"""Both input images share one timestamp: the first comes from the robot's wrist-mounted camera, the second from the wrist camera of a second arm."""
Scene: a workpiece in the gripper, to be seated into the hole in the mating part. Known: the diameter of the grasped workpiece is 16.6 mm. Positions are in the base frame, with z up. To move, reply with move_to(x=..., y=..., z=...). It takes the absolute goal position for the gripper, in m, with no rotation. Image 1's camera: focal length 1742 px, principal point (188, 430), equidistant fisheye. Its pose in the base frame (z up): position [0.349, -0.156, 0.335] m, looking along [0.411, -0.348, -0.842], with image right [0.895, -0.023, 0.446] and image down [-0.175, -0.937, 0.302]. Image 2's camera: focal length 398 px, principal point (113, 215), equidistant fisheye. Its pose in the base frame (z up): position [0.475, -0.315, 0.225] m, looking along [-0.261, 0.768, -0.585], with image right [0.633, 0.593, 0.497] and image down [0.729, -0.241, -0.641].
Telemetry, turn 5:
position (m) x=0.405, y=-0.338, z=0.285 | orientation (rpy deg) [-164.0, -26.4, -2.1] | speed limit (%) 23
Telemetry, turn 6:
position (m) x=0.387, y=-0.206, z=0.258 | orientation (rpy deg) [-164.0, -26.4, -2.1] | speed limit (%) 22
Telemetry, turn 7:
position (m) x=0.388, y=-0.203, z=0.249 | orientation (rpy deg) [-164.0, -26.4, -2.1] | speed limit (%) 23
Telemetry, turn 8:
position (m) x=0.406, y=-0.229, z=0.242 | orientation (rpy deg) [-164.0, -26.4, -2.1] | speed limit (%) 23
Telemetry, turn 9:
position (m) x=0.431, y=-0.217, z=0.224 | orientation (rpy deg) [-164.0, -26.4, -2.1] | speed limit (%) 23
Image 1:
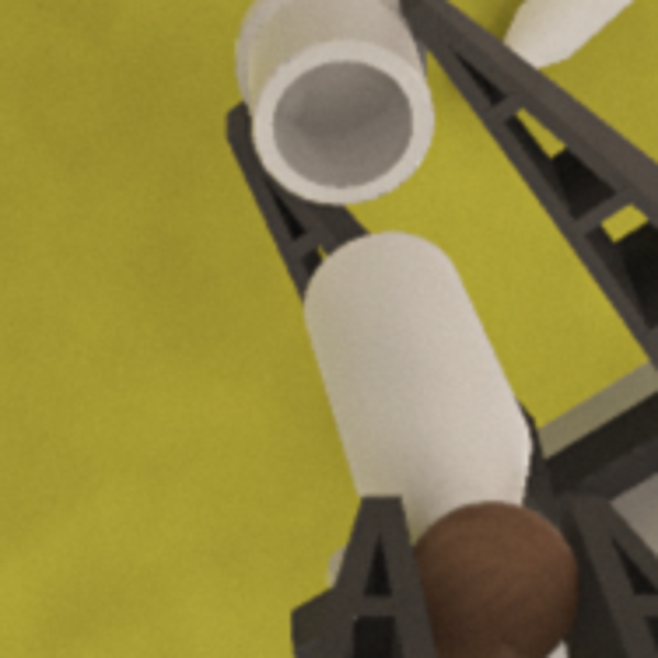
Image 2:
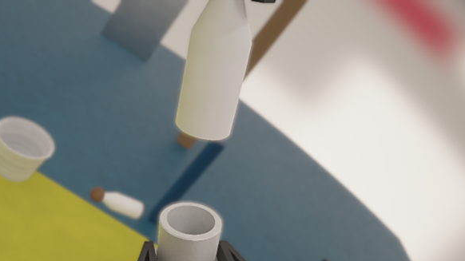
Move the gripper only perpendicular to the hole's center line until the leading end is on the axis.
move_to(x=0.429, y=-0.214, z=0.224)
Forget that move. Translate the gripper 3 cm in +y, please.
move_to(x=0.431, y=-0.187, z=0.224)
